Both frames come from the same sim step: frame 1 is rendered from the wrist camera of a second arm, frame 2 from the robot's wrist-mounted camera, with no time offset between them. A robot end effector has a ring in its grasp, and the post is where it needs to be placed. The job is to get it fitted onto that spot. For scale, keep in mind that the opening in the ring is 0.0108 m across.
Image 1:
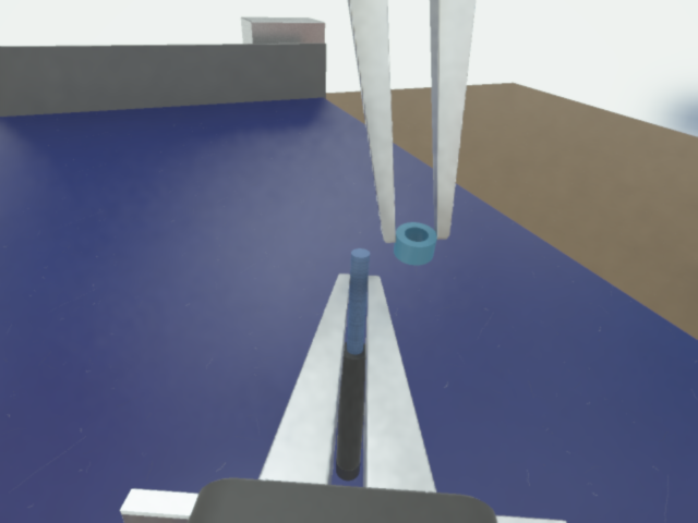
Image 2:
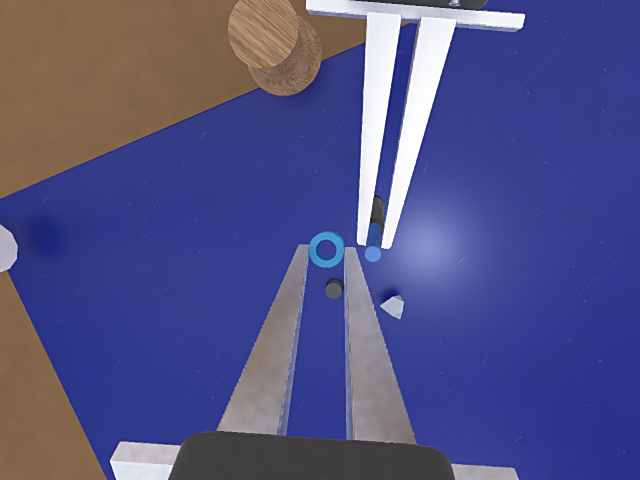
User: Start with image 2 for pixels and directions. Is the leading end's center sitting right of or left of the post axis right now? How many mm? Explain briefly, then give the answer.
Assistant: Leading end at [328, 248], post at [372, 254]
Gap along the axis ≈ 1.8 mm
Pushed straight on, it lands at [328, 247]
Its miss has a component of 44.7 px left
Scale that way ≈ 1.84 px/mm
Offset = 44.7 / 1.84 = 24.3 mm
Answer: 24.3 mm left

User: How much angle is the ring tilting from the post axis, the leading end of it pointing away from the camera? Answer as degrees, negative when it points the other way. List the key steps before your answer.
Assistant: Leading end at [328, 248]
10 mm back along its center line: [326, 249]
If it were straight, that would be at [326, 253]
The difference has a component of 3.5 px towards the camera
At about 1.84 px/mm, that's 3.5 / 1.84 = 1.9 mm
Its rear end leans asin(1.9 / 10) = 11° that way, so its leading end points away from the camera
Answer: 11
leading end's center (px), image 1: [413, 252]
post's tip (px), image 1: [360, 253]
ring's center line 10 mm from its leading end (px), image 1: [416, 235]
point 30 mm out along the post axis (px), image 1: [364, 191]
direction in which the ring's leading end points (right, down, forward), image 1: [-0.04, 0.76, 0.65]
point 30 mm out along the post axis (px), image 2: [372, 273]
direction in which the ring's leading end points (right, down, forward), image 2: [0.13, -0.07, 0.99]
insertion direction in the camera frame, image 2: [0.14, -0.26, 0.95]
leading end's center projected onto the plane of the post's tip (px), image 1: [412, 256]

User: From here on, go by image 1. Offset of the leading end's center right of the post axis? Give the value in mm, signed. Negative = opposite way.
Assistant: 24.2

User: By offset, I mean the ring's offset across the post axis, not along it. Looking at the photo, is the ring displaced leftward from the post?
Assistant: No

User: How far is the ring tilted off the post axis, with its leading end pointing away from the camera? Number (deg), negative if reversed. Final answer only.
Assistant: 11

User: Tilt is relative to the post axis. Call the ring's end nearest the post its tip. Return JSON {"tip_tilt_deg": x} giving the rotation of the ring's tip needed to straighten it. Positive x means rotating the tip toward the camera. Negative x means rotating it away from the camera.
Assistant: {"tip_tilt_deg": 11}
